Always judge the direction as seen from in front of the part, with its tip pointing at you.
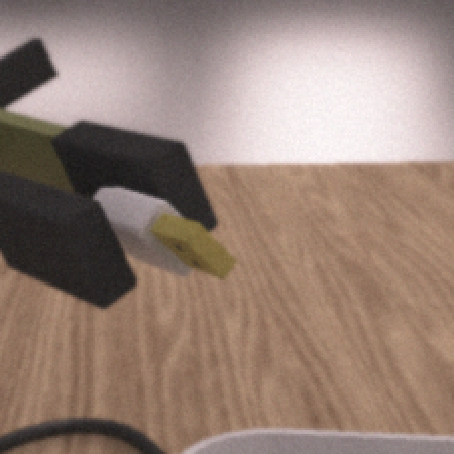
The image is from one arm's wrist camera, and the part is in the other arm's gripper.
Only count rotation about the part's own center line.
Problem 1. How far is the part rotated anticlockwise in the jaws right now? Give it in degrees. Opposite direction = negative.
+20

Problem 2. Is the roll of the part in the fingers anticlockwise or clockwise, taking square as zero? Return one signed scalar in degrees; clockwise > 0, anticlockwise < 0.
-20
